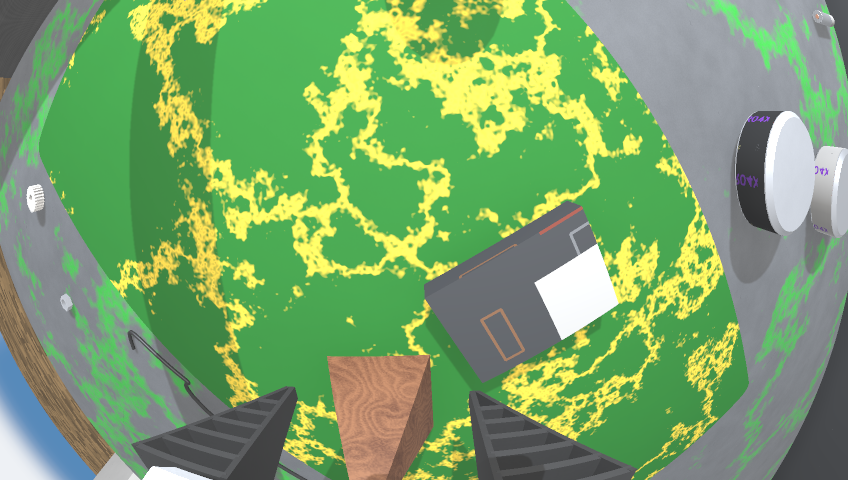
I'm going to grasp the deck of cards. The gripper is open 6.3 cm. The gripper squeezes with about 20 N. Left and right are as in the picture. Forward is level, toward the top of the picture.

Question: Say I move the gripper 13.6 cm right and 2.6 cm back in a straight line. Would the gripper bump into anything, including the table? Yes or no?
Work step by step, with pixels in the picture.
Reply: Path of the gripper's tip: (380, 398) to (671, 406)
Height above the table: 6.5 cm to 6.5 cm
Nothing is in the way.
Answer: No
